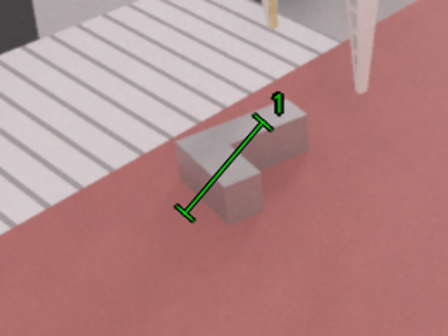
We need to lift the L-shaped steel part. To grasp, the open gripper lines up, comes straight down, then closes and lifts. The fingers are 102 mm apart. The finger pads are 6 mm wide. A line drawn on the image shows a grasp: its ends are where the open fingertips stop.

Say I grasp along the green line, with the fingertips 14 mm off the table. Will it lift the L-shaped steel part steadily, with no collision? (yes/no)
no
